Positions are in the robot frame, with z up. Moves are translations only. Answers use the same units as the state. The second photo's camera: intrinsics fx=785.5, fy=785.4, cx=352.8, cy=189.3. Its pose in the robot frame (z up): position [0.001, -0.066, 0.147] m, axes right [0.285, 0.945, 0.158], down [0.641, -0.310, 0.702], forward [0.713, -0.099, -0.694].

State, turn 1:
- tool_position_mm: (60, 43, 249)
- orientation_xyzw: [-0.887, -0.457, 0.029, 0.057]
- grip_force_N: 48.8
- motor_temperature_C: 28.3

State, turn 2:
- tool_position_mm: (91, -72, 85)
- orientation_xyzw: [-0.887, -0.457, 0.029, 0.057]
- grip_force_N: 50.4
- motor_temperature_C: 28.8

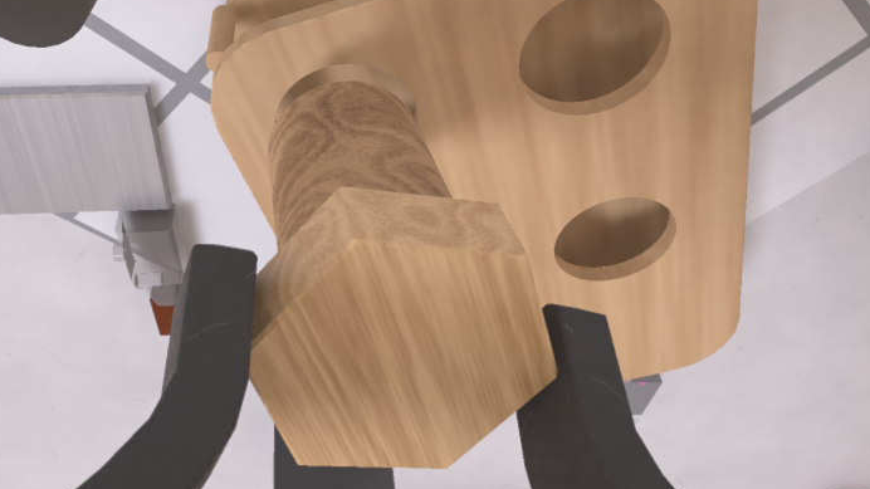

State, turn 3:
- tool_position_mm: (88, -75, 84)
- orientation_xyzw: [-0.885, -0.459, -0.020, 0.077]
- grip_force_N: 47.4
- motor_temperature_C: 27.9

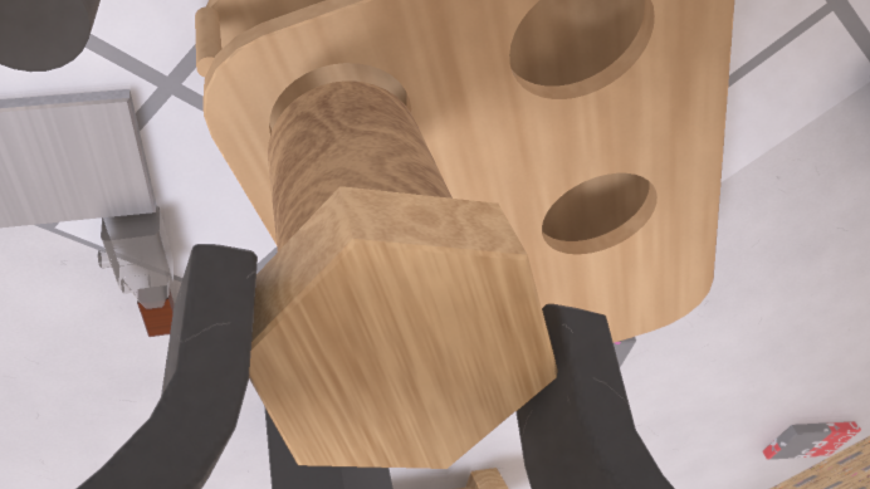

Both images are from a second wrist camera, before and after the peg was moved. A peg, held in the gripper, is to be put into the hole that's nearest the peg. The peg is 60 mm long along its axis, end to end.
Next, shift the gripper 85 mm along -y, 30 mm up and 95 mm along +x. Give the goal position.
(183, -160, 114)
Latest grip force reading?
47.4 N
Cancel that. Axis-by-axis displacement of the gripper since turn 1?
(28, -118, -165)
